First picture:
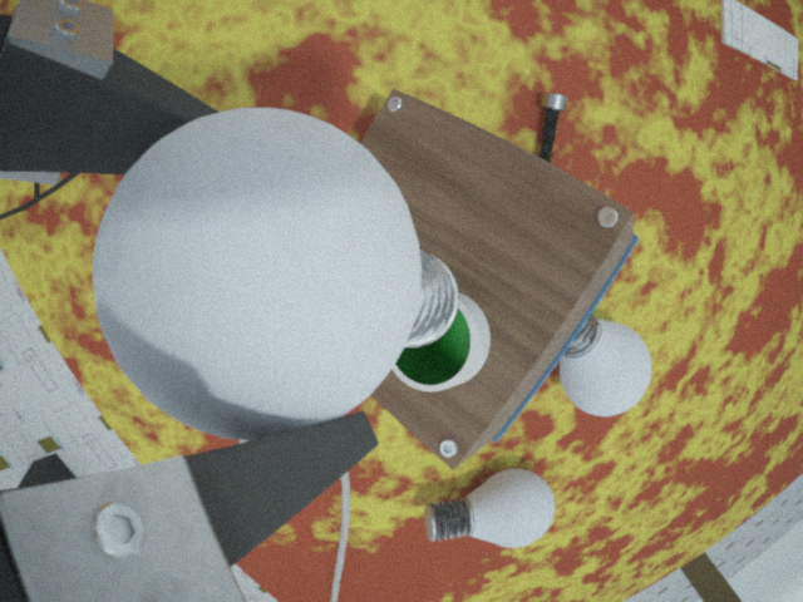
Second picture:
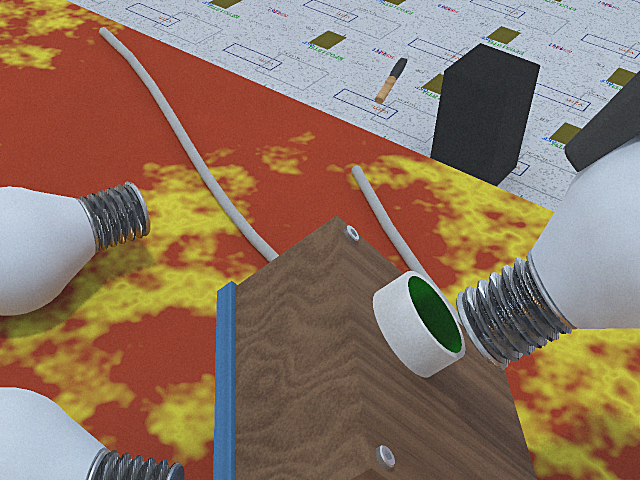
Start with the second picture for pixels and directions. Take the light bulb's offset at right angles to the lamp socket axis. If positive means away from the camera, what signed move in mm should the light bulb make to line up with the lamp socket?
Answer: +3.6 mm
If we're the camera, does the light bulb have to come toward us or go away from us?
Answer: away from us
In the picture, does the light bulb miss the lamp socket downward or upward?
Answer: It misses downward in the picture.
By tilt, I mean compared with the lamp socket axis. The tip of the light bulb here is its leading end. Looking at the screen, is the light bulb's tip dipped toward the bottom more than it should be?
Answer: No
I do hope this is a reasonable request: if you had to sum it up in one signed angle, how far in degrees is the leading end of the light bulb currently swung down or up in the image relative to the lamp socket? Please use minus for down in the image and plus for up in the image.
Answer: +2°
